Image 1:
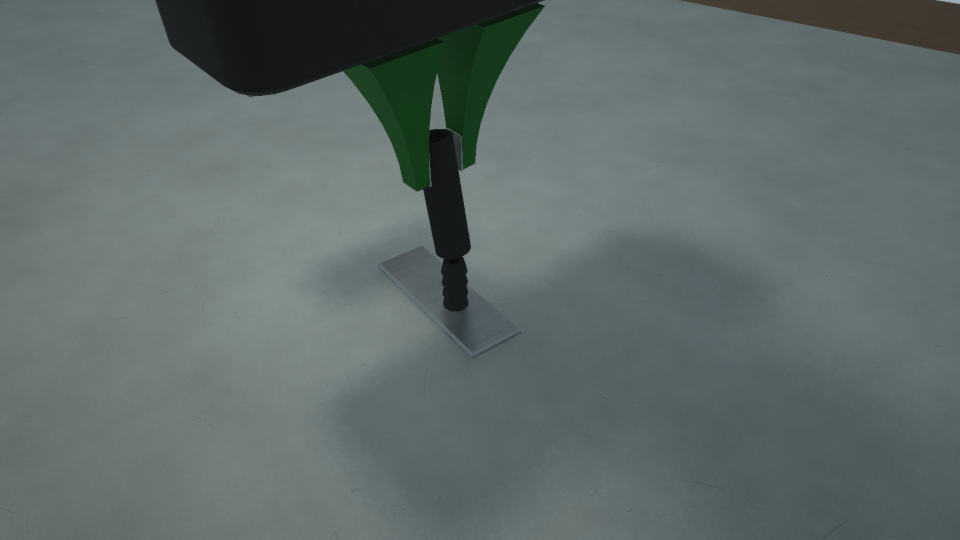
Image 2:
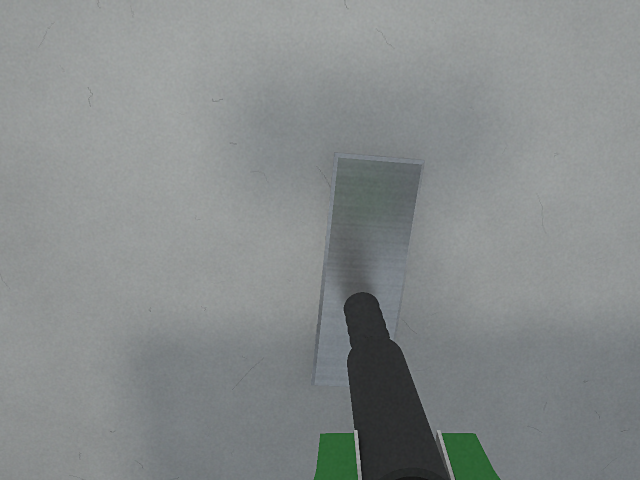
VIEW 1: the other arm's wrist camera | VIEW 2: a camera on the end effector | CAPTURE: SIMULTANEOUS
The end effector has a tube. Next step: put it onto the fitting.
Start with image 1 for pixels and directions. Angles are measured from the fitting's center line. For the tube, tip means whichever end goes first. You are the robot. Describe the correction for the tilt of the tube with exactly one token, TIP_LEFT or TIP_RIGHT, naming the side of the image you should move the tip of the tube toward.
TIP_LEFT

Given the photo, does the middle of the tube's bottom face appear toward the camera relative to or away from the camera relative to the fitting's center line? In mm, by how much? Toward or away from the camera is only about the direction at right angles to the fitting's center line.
Toward, 0.1 mm

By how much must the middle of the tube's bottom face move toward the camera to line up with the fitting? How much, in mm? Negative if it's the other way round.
-0.1

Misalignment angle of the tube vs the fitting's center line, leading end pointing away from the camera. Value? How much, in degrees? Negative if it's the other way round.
-4

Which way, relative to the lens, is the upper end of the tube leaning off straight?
Away from the lens
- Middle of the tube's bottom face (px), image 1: [453, 249]
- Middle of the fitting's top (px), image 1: [453, 260]
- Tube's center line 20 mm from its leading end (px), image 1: [445, 205]
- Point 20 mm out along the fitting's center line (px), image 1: [451, 218]
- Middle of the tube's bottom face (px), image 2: [375, 362]
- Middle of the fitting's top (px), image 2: [372, 350]
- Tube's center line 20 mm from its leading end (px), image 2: [386, 406]
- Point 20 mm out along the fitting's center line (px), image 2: [385, 400]
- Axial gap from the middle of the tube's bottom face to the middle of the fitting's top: 5.2 mm
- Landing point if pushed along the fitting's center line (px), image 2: [372, 350]
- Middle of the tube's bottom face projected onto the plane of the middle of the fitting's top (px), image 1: [453, 260]
